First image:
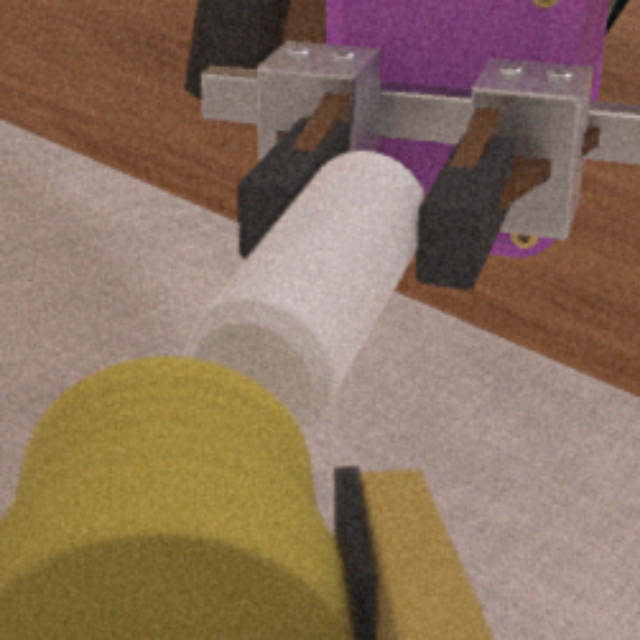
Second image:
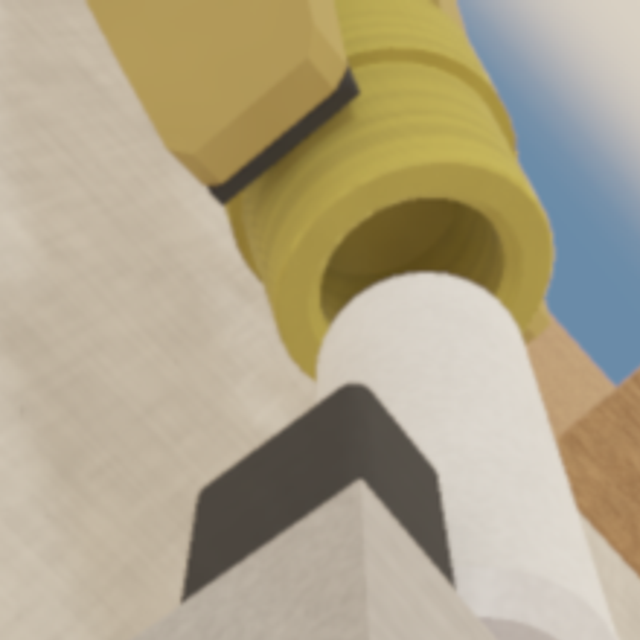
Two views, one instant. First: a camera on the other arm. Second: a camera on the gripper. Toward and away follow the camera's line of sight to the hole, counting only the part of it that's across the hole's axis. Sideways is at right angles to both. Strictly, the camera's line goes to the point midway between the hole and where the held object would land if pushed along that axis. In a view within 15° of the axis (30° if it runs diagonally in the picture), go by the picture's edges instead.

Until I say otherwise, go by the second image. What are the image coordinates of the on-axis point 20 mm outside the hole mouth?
(472, 423)
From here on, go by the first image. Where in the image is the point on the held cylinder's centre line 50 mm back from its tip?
(367, 210)
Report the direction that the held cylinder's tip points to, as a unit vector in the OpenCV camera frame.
[-0.32, 0.45, -0.83]
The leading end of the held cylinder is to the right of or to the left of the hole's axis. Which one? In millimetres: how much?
right, 9 mm
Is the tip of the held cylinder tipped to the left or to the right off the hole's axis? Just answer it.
left
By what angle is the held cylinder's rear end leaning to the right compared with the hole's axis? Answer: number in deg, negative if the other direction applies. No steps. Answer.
22
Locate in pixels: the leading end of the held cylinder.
(251, 378)
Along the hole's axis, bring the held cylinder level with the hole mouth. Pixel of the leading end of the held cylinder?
(258, 477)
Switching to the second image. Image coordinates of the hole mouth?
(416, 291)
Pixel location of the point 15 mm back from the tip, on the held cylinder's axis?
(431, 442)
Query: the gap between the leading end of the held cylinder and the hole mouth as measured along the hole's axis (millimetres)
20 mm
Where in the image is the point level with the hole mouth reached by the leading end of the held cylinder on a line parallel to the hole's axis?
(366, 235)
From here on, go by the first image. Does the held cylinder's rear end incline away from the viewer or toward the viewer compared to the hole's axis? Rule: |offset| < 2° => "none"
none
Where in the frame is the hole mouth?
(168, 480)
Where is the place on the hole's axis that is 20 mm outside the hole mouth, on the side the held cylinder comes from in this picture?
(172, 380)
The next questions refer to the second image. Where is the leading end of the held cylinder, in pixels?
(420, 368)
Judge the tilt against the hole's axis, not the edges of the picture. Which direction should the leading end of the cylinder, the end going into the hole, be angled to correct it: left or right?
left
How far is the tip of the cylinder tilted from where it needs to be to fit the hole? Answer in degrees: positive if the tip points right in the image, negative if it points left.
+5°
